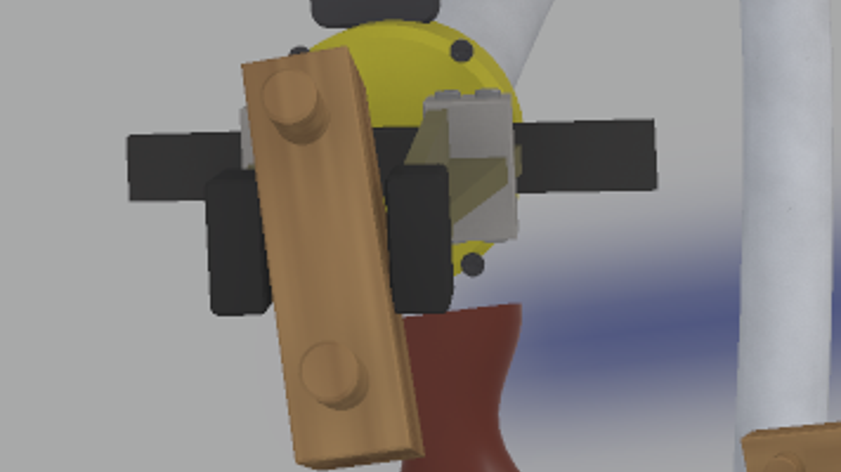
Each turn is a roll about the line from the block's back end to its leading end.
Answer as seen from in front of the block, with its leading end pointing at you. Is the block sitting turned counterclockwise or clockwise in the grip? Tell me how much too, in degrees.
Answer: Counterclockwise, 8°
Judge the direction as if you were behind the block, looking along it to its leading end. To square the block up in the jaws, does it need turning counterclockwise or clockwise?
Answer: Counterclockwise
